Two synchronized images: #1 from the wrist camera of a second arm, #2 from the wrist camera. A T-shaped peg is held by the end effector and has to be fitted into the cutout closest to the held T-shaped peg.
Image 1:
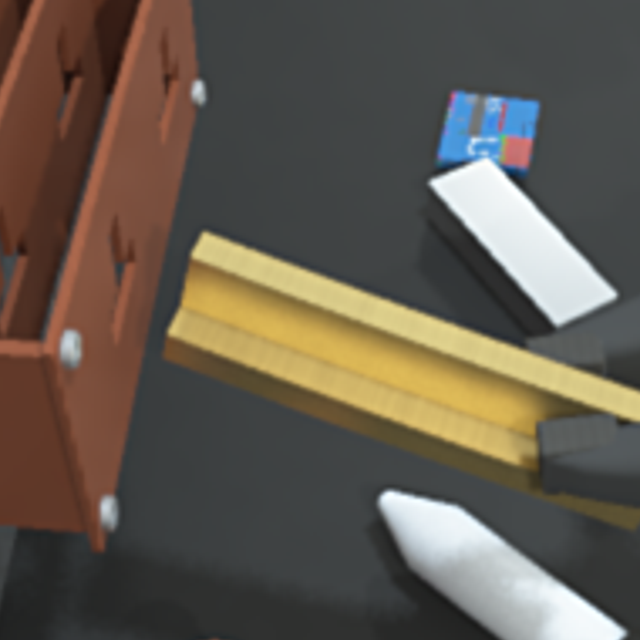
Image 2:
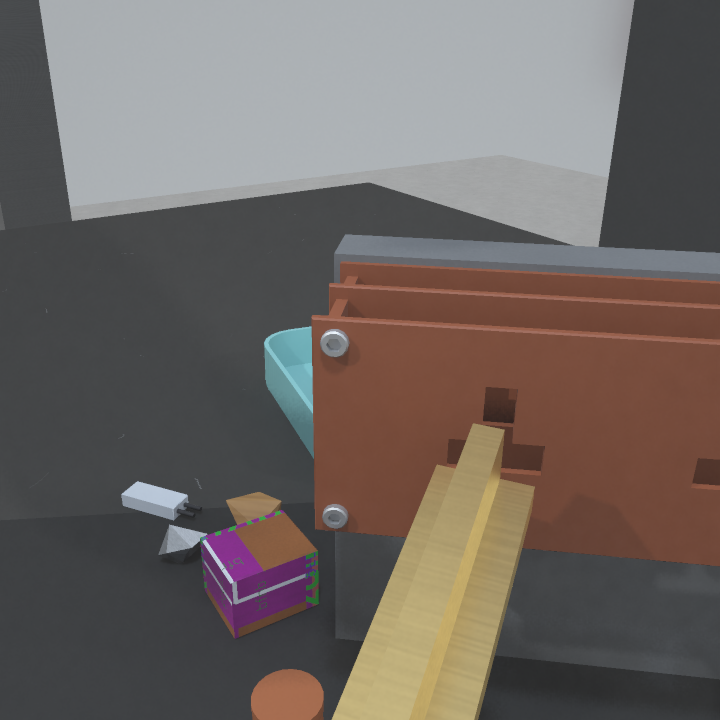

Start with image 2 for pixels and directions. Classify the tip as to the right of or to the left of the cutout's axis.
left

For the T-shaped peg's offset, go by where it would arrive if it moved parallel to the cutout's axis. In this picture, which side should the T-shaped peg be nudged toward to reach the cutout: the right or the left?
It should be nudged toward the right.

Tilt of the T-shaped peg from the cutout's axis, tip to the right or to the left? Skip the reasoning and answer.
right

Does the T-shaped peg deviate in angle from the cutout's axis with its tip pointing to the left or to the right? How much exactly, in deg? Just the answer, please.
right, 14.1°

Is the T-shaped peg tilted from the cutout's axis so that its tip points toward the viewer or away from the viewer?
toward
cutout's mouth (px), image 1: (119, 265)
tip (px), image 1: (190, 282)
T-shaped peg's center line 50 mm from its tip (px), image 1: (438, 375)
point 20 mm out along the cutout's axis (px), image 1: (222, 270)
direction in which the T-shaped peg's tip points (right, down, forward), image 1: [-0.94, -0.34, 0.02]
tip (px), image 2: (485, 464)
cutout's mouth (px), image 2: (497, 431)
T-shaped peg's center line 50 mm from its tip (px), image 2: (417, 664)
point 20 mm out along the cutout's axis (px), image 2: (500, 478)
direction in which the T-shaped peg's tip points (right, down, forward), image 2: [0.34, -0.57, 0.75]
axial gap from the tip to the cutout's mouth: 14.2 mm
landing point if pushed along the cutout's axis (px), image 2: (485, 431)
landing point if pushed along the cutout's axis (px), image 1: (117, 277)

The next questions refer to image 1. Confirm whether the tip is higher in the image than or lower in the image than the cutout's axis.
lower

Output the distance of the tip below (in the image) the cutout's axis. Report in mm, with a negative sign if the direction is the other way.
2.4
